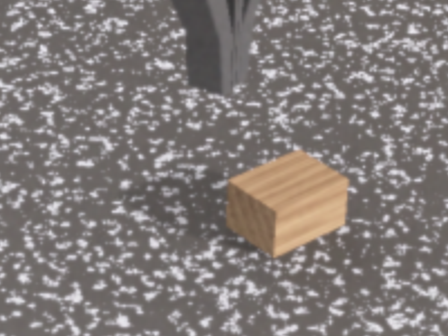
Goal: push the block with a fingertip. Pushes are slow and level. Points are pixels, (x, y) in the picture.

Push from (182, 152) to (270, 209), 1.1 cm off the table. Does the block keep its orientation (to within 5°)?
No.
